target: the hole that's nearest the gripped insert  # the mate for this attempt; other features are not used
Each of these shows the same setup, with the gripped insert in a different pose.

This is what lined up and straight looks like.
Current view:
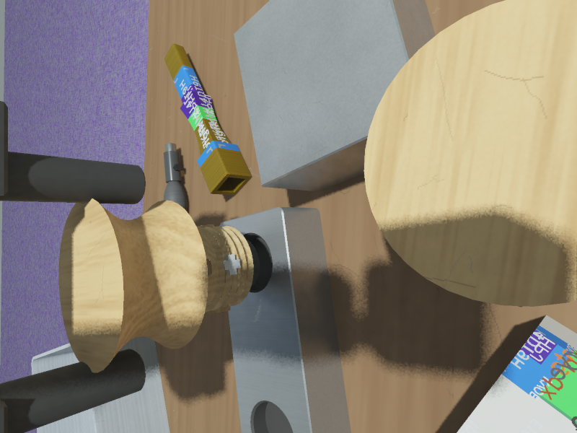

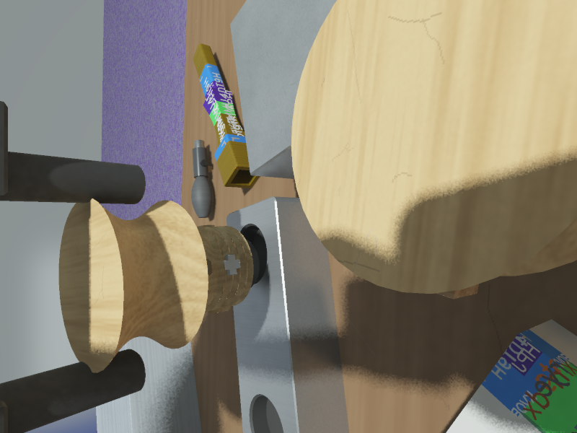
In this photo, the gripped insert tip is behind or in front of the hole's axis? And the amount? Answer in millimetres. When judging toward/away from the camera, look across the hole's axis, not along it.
1 mm behind

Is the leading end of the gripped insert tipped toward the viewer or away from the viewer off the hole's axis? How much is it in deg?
11.1° away

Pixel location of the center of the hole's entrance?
(250, 253)

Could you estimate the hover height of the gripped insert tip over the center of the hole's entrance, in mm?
4

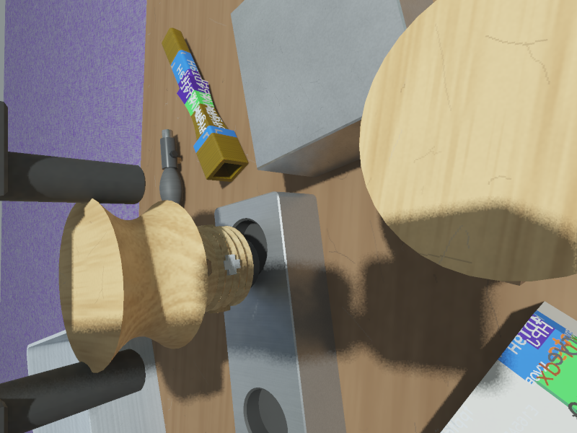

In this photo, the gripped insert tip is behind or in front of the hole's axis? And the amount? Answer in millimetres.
1 mm behind

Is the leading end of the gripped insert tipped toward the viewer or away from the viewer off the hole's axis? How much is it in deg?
0.0°

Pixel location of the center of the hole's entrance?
(246, 248)

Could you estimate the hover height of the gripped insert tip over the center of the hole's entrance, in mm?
2

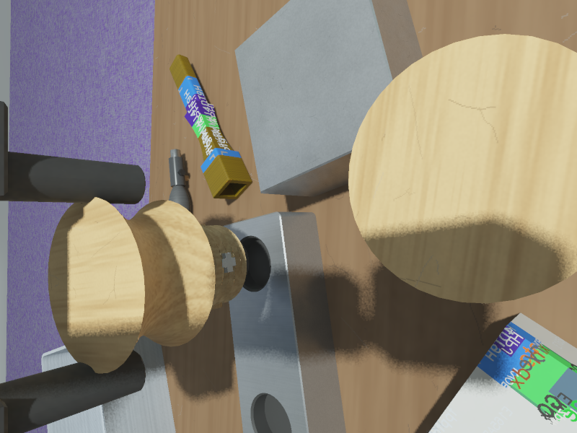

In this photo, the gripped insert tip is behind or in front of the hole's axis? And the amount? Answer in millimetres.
1 mm in front

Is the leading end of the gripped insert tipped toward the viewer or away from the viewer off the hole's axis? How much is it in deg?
9.8° away

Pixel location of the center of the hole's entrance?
(251, 263)

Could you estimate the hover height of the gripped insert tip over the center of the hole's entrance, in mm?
14
